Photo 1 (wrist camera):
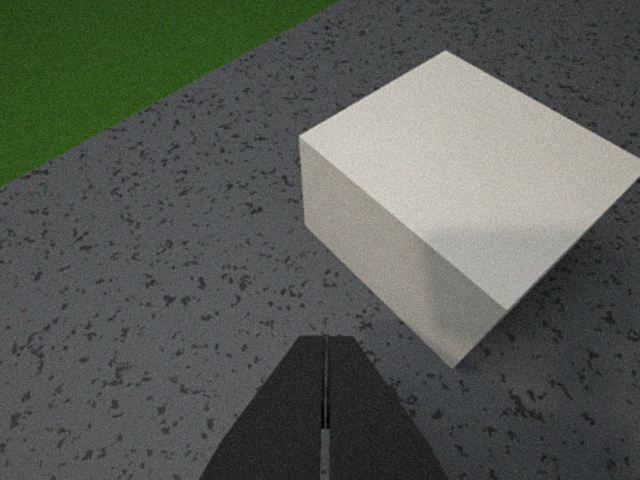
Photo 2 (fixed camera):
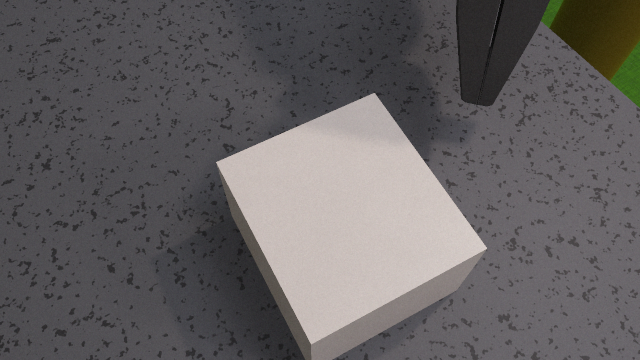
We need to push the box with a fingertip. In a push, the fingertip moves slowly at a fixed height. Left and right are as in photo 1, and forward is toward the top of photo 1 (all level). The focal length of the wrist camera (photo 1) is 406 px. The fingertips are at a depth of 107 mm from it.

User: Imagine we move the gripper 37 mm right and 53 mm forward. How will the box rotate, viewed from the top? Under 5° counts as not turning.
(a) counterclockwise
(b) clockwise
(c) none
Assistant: c
